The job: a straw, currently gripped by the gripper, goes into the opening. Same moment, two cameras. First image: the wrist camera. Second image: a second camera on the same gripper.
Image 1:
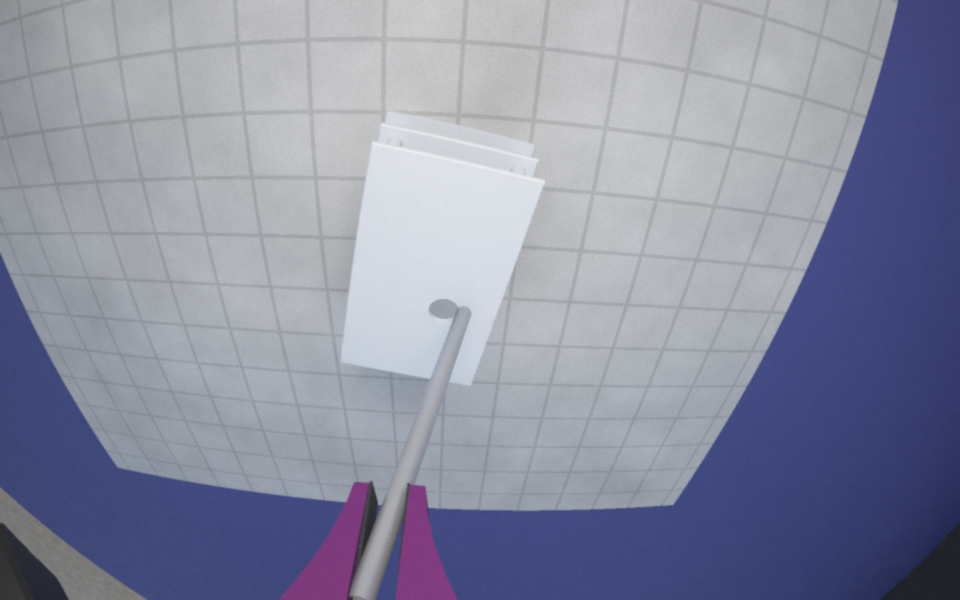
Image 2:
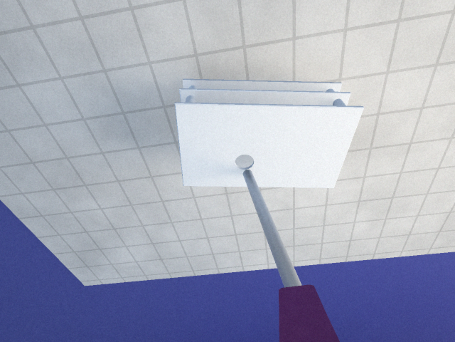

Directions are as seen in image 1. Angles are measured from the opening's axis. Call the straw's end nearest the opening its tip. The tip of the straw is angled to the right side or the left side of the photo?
It is angled to the right side.
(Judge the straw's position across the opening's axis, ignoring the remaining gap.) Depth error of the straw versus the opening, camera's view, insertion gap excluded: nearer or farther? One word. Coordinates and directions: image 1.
nearer
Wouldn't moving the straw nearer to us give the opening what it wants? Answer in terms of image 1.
No
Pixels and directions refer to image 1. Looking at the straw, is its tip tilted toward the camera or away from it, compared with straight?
away
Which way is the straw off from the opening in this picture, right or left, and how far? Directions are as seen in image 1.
Right, 6.8 mm
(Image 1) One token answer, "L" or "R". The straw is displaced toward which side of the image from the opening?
R
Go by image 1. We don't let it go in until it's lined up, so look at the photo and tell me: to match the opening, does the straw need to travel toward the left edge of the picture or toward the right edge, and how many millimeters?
Toward the left edge, 6.8 mm
